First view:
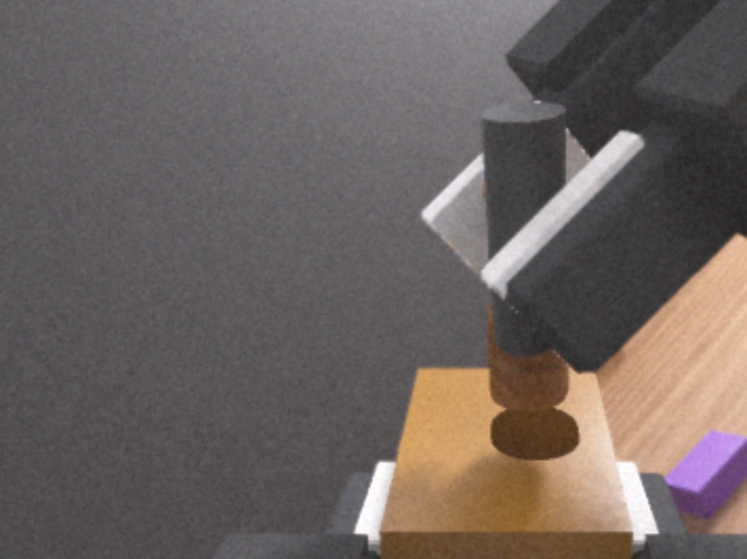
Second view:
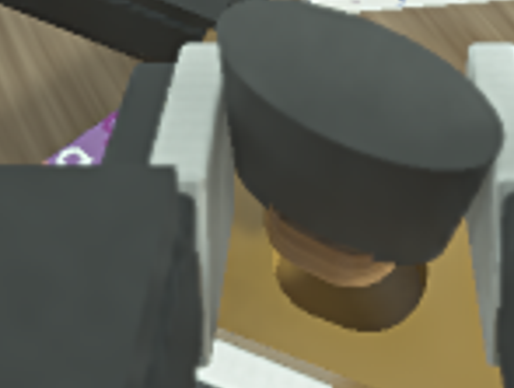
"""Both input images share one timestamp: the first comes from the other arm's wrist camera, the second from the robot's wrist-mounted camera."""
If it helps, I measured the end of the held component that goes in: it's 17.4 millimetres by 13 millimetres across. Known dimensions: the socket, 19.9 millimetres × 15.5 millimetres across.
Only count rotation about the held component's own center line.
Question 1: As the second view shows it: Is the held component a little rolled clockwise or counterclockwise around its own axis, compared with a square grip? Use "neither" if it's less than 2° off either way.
clockwise
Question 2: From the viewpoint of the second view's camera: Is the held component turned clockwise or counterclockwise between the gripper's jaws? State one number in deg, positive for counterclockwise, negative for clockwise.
-25
